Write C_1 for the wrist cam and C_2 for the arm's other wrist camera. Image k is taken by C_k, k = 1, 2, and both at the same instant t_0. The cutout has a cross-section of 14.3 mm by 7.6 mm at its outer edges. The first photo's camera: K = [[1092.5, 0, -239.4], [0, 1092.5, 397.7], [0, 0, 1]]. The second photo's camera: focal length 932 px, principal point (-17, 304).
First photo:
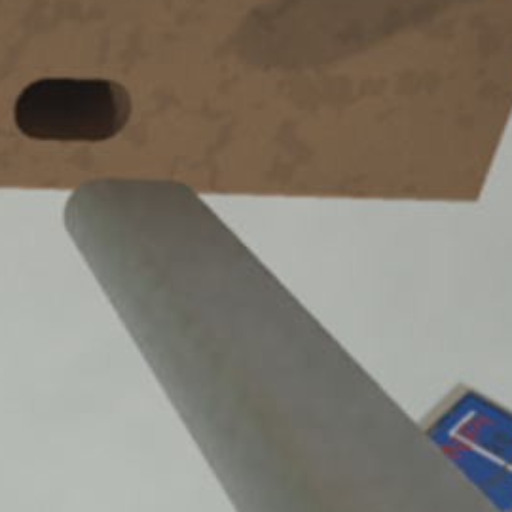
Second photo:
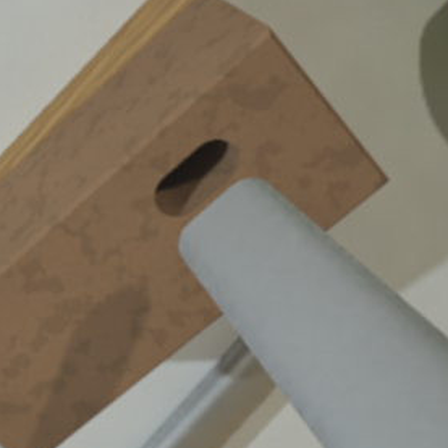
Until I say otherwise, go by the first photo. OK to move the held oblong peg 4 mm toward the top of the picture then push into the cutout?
Not yet. Tilt the held oblong peg's tail end 2 deg right, pivoting on its leading end. Then make that move, and slide it straight in.
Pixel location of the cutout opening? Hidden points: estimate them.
(72, 110)
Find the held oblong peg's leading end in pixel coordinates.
(130, 213)
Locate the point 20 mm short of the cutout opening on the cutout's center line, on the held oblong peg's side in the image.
(124, 161)
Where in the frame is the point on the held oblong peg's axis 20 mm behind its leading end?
(193, 294)
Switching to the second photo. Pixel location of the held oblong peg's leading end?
(227, 223)
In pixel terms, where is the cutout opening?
(196, 178)
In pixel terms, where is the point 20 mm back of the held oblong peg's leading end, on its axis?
(288, 290)
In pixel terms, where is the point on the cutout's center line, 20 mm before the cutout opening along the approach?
(237, 231)
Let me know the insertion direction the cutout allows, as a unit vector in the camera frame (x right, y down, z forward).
[-0.07, -0.46, 0.88]
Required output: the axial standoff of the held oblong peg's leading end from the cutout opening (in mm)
24
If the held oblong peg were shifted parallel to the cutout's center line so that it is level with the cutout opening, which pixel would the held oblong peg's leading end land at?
(178, 161)
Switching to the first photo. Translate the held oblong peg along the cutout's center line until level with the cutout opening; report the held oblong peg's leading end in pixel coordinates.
(68, 144)
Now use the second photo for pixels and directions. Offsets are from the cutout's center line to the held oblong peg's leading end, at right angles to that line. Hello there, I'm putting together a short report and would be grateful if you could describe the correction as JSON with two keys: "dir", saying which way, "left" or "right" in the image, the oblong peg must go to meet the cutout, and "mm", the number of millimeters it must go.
{"dir": "right", "mm": 3}
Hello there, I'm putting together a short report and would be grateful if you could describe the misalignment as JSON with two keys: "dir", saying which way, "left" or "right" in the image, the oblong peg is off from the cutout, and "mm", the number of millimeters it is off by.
{"dir": "left", "mm": 3}
